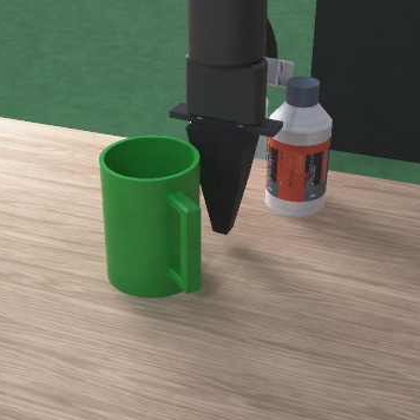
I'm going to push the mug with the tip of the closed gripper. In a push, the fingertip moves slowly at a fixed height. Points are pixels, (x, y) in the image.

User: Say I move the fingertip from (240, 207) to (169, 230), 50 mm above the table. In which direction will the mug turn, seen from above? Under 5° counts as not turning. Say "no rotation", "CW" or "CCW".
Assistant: CW
